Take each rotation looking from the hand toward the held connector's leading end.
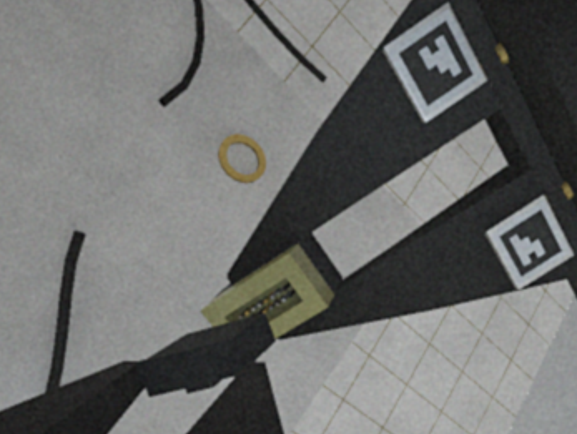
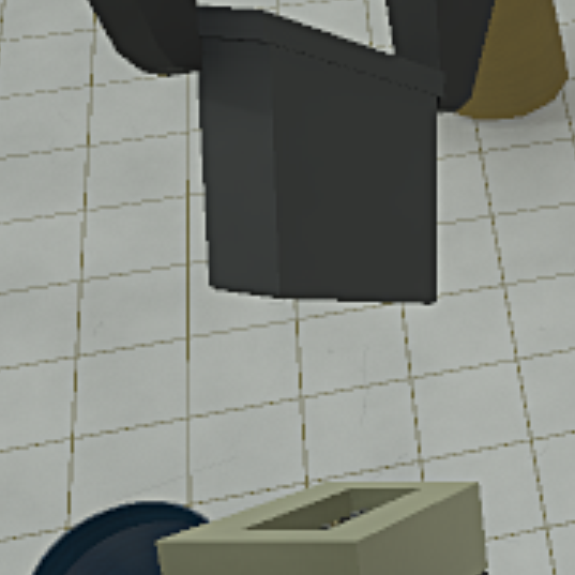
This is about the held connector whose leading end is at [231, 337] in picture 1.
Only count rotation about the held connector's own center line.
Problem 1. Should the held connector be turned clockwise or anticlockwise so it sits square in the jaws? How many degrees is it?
Clockwise, 15 degrees
